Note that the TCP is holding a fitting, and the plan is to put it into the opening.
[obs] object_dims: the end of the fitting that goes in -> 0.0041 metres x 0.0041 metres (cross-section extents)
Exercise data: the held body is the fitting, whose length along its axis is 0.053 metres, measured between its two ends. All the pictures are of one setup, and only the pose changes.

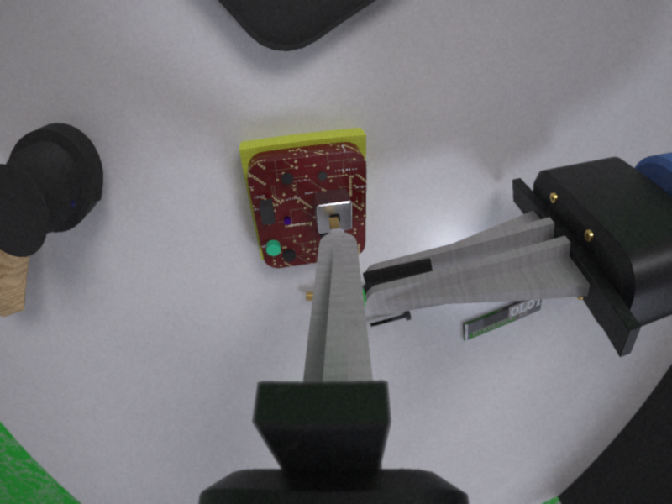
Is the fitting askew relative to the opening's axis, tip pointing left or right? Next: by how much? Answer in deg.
3° right
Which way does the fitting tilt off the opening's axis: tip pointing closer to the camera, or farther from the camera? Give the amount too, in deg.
3° farther
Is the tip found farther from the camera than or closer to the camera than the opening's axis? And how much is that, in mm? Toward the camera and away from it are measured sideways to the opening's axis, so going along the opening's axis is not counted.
1 mm closer

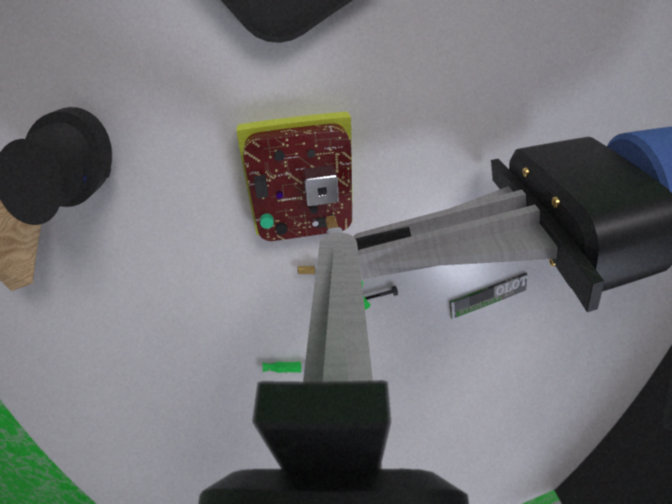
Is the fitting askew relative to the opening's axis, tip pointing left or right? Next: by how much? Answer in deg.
0°
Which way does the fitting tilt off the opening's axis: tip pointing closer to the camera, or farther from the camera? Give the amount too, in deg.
0°
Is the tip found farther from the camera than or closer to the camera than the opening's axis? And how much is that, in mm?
0 mm

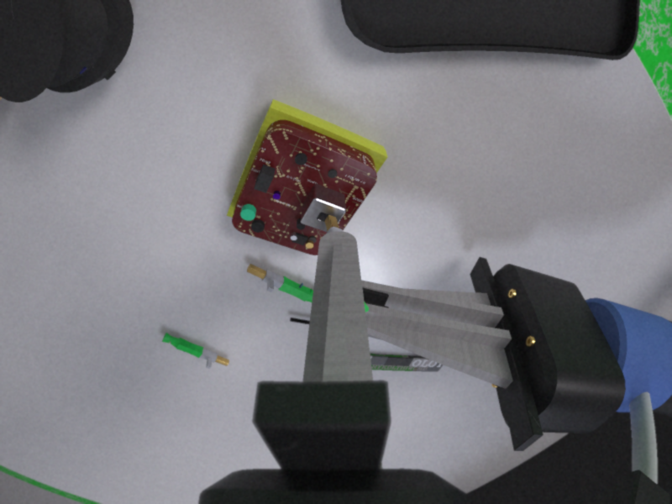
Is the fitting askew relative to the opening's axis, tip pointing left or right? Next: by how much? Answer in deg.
8° left
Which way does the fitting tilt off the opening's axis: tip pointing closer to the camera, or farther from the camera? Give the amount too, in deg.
5° farther
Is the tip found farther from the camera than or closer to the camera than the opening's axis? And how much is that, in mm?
1 mm closer

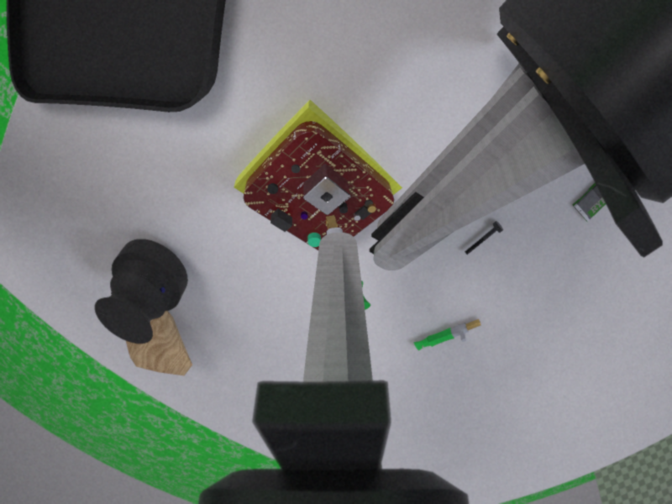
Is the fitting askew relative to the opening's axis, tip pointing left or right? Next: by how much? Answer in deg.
7° left
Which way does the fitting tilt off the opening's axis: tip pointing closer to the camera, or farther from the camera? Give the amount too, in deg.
4° farther
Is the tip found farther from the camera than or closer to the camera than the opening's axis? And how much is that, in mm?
5 mm farther

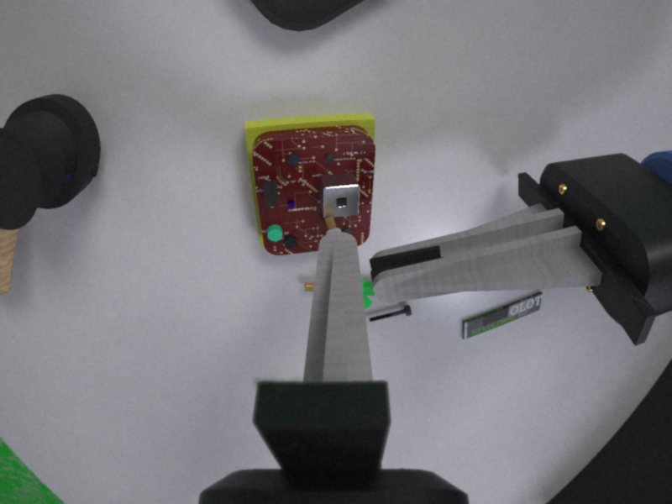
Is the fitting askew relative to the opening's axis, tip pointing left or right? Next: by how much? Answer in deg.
1° left
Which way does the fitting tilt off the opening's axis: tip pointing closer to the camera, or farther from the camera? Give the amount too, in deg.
1° farther
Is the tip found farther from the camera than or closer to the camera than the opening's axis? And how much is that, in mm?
7 mm farther

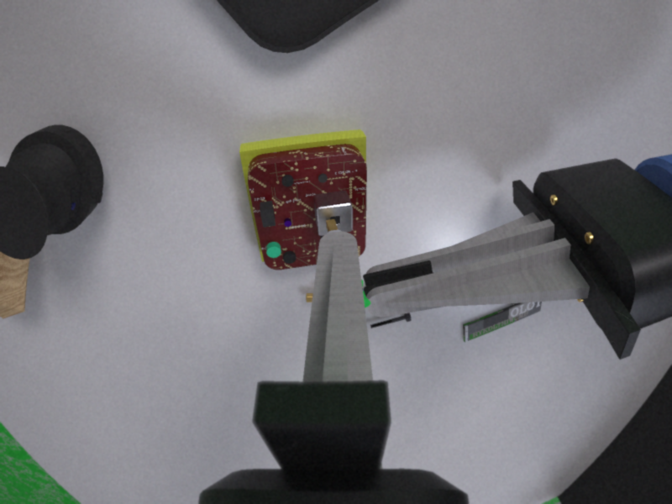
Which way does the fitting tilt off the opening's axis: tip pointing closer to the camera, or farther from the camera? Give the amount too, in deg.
4° farther
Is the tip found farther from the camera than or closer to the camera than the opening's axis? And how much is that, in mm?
1 mm closer
